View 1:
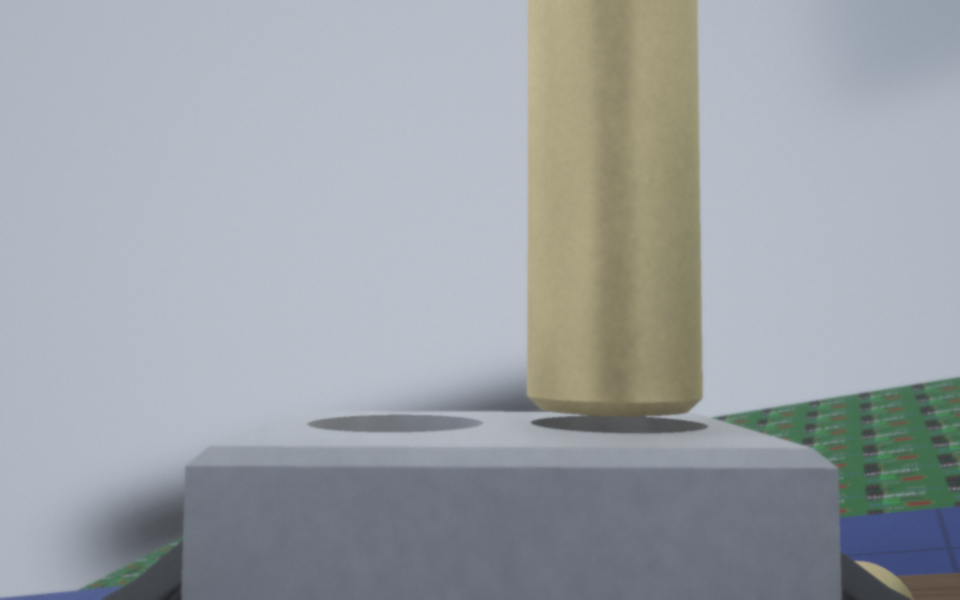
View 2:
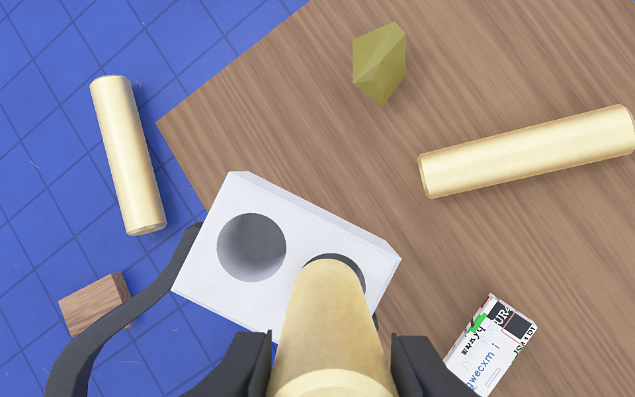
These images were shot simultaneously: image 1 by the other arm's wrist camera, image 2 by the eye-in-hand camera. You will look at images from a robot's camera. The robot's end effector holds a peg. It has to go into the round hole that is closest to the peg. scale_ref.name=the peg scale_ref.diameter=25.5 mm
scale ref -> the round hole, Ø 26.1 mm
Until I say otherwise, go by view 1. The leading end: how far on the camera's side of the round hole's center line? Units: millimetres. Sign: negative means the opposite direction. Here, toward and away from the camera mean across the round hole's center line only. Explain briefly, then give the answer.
View 1: leading end at [613, 409], round hole at [617, 423]
View 2: leading end at [326, 291], round hole at [330, 287]
Let g be the gap along the axis, d the offset away from view 1's camera, and s the offset to the right in view 1
s ≈ -0.6 mm
In view 1 it looks 2.0 mm out along the axis: 1.0 g + 0.1 d = 2.0
In view 2 it looks 1.4 mm out along the axis: 0.24 g - 0.72 d + 0.65 s = 1.4
Solving: g = 2.2 mm, d = -1.8 mm
=> +1.8
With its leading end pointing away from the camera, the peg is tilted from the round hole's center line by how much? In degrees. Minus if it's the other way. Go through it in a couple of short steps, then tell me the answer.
If it were straight, the peg would be seen about 85° from end-on
It's seen about 85° from end-on
Its rear end leans 85 - 85 = 0°
=> 0
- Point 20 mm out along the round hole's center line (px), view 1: [616, 290]
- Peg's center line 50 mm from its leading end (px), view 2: [328, 338]
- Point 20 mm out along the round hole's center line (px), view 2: [332, 302]
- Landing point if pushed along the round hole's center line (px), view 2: [326, 290]
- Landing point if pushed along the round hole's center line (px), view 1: [613, 424]
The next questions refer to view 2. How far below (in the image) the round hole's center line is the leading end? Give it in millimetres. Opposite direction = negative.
+1.0
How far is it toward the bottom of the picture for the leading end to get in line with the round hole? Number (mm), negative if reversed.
-1.0
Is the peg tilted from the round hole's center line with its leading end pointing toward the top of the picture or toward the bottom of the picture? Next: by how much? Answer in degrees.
0 degrees
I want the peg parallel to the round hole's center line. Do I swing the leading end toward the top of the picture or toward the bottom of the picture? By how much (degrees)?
0 degrees
